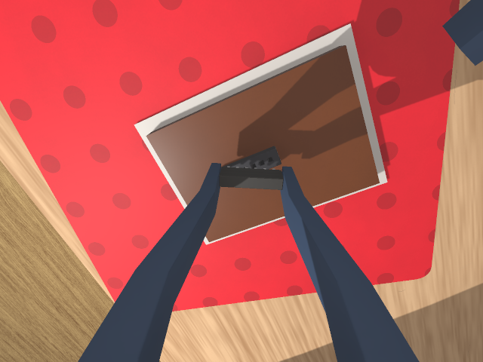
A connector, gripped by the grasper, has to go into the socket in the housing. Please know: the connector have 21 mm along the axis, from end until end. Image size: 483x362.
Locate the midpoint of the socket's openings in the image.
[249, 168]
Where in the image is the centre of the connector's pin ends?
[250, 168]
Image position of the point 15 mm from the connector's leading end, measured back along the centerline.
[251, 178]
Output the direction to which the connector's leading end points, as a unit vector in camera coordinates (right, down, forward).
[0.04, -0.38, 0.92]
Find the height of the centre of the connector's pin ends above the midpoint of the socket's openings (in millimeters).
3
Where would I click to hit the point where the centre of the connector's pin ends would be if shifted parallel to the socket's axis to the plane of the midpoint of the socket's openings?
[250, 166]
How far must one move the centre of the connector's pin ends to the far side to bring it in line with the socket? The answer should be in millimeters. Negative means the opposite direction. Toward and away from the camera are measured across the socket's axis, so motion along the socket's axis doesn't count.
1
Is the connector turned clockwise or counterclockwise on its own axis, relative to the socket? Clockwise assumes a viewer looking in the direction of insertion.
clockwise
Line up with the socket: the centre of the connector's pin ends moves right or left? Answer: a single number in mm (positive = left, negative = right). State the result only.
1
